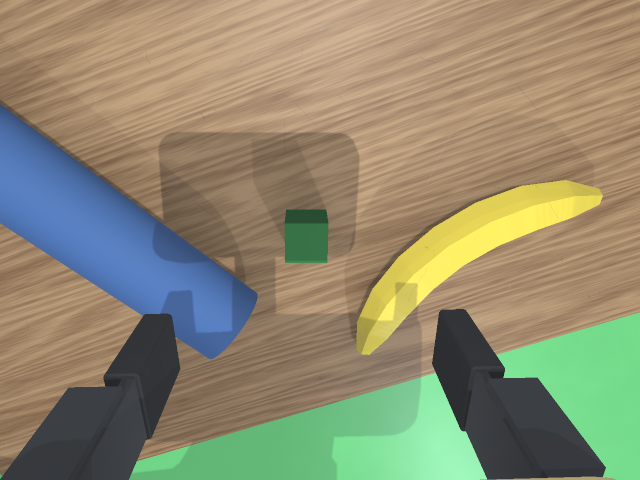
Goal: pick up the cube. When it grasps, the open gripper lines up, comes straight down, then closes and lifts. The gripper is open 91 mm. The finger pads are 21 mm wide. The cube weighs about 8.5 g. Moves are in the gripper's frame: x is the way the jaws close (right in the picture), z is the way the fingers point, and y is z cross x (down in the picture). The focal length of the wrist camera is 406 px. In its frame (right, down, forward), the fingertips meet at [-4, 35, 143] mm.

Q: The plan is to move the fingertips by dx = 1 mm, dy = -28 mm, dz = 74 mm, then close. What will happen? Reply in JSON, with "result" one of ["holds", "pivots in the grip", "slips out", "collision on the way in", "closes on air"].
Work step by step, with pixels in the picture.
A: Open fingertips: [214, 202] and [399, 201]
Their height above the table: 11 mm
Way in: clear.
The fingers overlap it by 10 mm from their tips.
Width at the pads: 20 mm
Once gripped, the pads press on it head-on.
Weight: about 8.5 g
Center of mass: [306, 235], 10 mm horizontally from the middle of where it's gripped
The pads can hold that.
Answer: {"result": "holds"}

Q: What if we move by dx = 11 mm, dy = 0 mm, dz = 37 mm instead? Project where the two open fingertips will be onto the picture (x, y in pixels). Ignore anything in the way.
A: [226, 289] and [433, 286]

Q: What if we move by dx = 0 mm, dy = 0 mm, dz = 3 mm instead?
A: [179, 337] and [432, 333]

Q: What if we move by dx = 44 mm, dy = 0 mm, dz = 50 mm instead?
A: [304, 275] and [495, 273]
